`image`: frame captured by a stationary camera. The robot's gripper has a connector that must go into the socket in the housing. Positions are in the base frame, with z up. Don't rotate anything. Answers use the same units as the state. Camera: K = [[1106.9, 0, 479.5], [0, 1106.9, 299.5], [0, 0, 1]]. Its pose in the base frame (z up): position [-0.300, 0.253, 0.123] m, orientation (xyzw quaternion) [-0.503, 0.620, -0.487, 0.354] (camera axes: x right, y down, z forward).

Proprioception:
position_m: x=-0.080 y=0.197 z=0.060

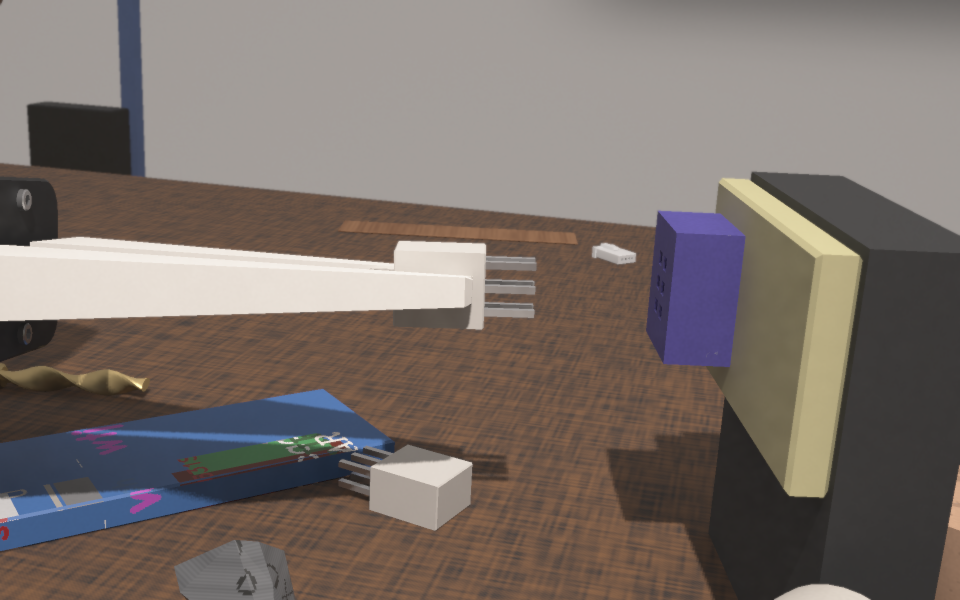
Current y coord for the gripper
0.197
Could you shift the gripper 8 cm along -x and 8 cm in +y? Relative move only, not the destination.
x=-0.080 y=0.080 z=0.000
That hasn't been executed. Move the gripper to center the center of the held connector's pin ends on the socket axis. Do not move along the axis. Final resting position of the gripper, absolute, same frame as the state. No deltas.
x=-0.088 y=0.199 z=0.064
